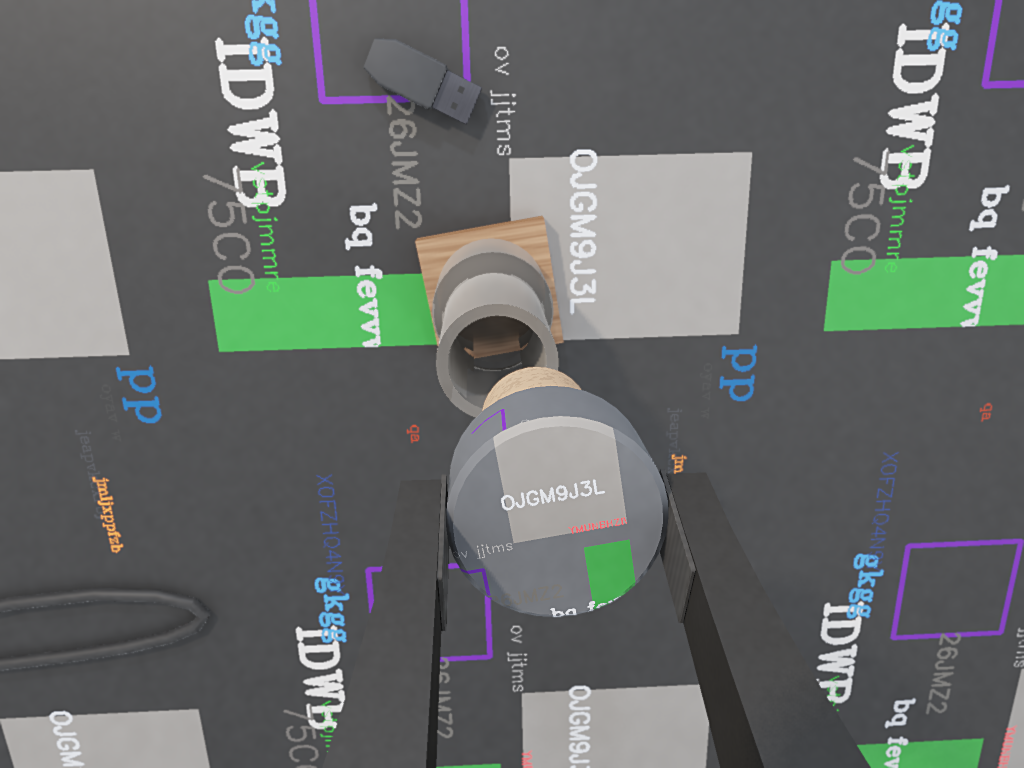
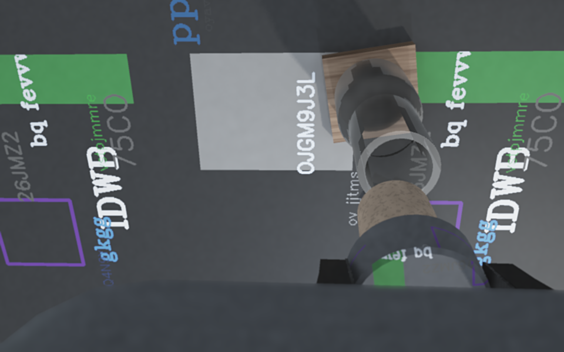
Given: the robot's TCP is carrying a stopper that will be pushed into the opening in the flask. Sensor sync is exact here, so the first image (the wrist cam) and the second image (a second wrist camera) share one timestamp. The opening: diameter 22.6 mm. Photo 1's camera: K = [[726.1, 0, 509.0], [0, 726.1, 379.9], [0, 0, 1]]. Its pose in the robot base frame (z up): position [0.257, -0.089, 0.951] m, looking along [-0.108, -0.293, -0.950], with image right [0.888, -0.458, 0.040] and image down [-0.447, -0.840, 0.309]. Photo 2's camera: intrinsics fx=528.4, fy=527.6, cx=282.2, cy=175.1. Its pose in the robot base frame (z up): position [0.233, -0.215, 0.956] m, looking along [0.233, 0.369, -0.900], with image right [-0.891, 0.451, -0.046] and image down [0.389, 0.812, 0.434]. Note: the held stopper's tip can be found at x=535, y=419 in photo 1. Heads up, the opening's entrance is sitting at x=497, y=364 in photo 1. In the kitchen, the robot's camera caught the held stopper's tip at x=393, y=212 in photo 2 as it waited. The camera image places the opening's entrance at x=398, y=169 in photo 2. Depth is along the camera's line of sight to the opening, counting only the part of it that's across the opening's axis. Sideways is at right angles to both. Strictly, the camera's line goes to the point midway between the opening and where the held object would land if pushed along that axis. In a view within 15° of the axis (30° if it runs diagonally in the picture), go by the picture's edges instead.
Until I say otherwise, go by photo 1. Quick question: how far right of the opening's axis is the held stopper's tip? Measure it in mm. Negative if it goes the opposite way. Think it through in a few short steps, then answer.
Leading end at x=535, y=419, opening at x=497, y=364
Gap along the axis ≈ 31.7 mm
Pushed straight in, it lands at x=525, y=369
Its miss has a component of 27.0 px right
Scale that way ≈ 4.38 px/mm
Offset = 27.0 / 4.38 = 6.2 mm
Answer: 6.2

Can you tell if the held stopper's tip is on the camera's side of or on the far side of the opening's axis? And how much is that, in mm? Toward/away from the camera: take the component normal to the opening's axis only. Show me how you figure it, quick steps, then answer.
Photo 1: leading end at x=535, y=419, opening at x=497, y=364
Photo 2: leading end at x=393, y=212, opening at x=398, y=169
Let g be the gap along the axis, d the offset away from photo 1's camera, and s the offset to the right in photo 1
s ≈ 6.2 mm
In photo 1 it looks 10.9 mm out along the axis: 0.29 g + 0.96 d - 0.06 s = 10.9
In photo 2 it looks 10.9 mm out along the axis: 0.45 g - 0.86 d - 0.23 s = 10.9
Solving: g = 31.6 mm, d = 2.2 mm
Answer: Far side, 2.2 mm
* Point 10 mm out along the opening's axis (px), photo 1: x=498, y=377
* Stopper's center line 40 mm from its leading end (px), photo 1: x=558, y=522
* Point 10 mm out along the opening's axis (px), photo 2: x=403, y=182
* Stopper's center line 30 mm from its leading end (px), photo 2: x=411, y=277
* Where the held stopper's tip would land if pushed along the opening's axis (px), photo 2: x=380, y=165
